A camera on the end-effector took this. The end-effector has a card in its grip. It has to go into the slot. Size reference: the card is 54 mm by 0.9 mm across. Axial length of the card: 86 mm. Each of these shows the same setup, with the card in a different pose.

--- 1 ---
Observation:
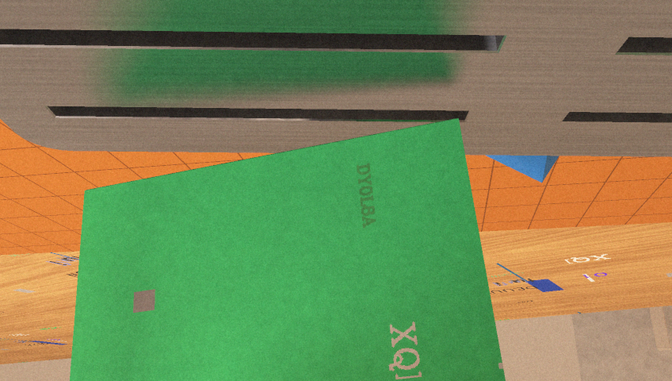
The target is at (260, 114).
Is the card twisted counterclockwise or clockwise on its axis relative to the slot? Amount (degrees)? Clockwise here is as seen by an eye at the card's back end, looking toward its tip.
Counterclockwise, 15.9 degrees
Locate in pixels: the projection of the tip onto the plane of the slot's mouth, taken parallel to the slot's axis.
(261, 124)

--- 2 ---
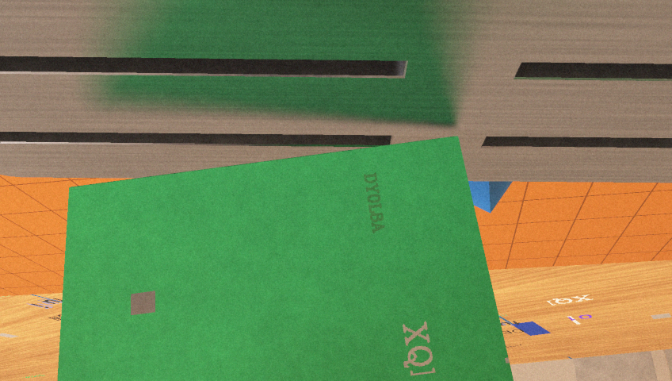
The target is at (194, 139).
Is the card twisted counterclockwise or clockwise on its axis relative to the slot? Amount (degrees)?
Counterclockwise, 4.2 degrees
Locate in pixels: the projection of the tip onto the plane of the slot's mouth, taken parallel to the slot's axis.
(265, 137)

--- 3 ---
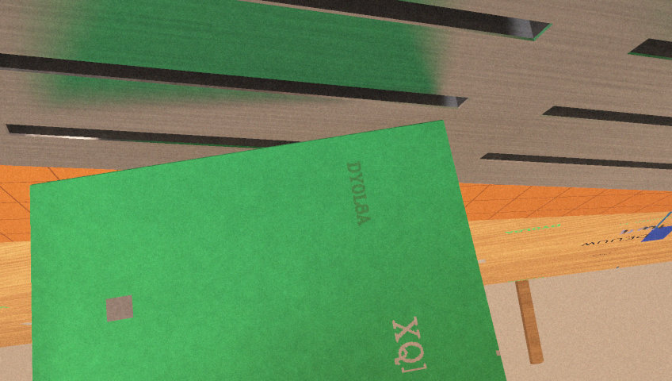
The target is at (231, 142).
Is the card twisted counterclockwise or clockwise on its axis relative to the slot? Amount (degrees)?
Counterclockwise, 19.3 degrees
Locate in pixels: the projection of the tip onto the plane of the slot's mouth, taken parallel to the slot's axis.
(239, 125)
